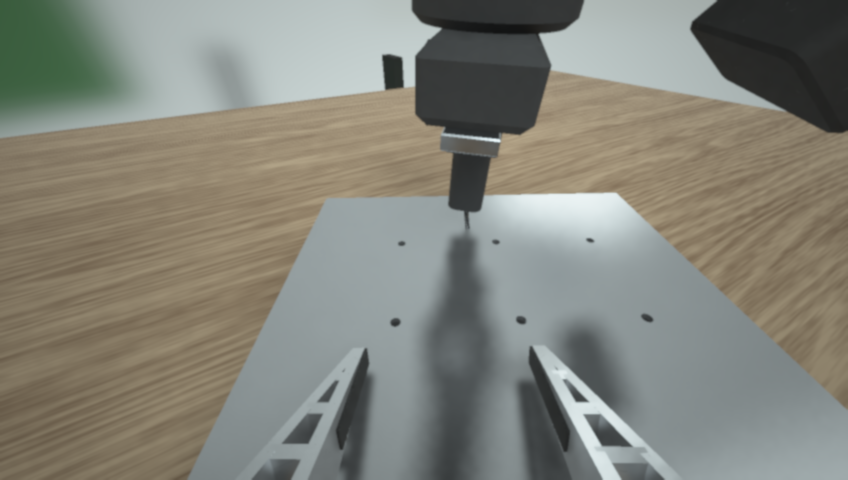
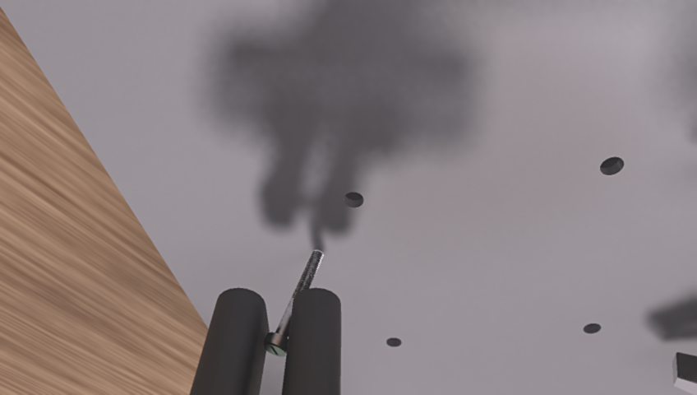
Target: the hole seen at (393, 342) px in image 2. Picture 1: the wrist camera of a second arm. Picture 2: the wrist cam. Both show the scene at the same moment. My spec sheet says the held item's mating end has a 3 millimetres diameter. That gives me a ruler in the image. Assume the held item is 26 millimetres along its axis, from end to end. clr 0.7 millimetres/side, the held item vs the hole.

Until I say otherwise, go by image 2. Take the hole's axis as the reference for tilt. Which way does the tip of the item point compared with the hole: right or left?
Right

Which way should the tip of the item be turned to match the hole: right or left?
Left

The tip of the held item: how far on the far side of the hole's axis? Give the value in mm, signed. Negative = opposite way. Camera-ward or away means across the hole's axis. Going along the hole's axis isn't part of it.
-33.7

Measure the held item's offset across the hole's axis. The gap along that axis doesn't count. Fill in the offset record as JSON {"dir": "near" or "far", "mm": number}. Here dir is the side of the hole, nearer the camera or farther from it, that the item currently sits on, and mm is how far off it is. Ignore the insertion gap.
{"dir": "near", "mm": 33.7}

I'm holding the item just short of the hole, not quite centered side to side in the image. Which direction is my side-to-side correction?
Rightward.

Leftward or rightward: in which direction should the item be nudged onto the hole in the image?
Rightward

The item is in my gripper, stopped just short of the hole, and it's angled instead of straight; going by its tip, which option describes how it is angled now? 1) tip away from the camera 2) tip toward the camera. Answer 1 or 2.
2

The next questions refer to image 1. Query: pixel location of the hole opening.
(401, 243)

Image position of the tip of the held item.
(467, 229)

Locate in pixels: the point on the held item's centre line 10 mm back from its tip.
(466, 212)

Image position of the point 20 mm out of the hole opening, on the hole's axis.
(399, 213)

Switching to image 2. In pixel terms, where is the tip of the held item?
(318, 253)

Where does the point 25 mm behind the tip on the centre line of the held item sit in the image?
(275, 347)

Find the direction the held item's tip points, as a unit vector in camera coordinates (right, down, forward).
[0.32, -0.72, 0.62]

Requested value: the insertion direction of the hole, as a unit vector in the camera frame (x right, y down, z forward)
[0.08, -0.62, 0.78]

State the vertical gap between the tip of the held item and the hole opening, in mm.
0.6 mm

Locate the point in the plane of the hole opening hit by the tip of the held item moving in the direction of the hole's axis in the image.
(318, 251)

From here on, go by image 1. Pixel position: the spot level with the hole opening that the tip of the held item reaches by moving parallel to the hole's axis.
(467, 229)

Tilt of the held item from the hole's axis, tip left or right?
Right

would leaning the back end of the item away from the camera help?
no
